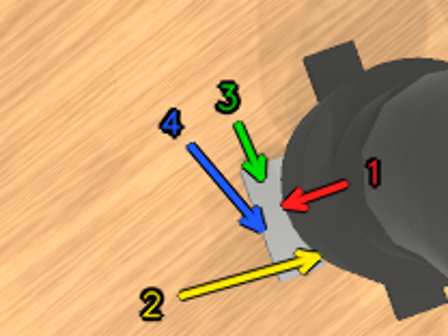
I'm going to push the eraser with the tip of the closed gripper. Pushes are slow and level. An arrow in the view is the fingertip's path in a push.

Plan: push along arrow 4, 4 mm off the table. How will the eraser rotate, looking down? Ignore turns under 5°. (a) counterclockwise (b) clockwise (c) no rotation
c
